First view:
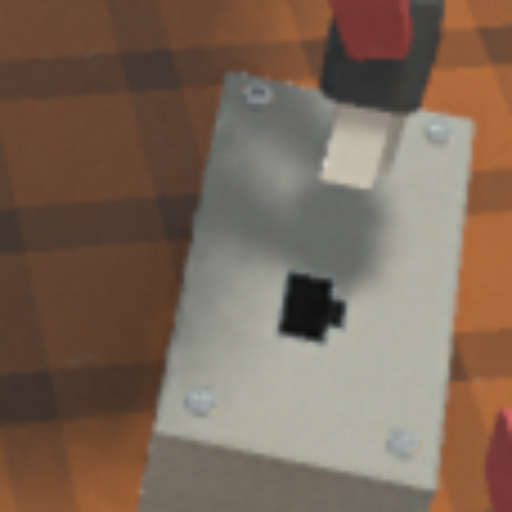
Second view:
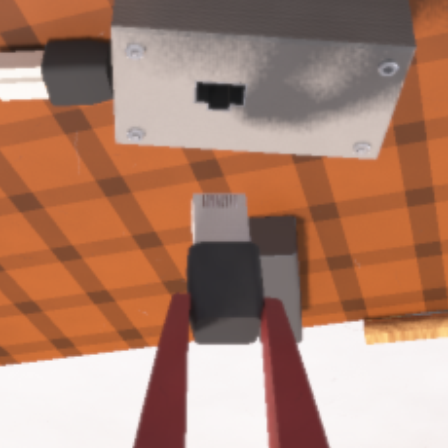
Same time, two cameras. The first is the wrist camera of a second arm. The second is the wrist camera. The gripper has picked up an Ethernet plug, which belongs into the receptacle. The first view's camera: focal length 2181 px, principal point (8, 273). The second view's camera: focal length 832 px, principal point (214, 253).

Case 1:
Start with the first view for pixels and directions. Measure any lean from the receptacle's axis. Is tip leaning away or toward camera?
toward
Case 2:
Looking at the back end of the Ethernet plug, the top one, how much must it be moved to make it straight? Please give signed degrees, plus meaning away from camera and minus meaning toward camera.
-4°
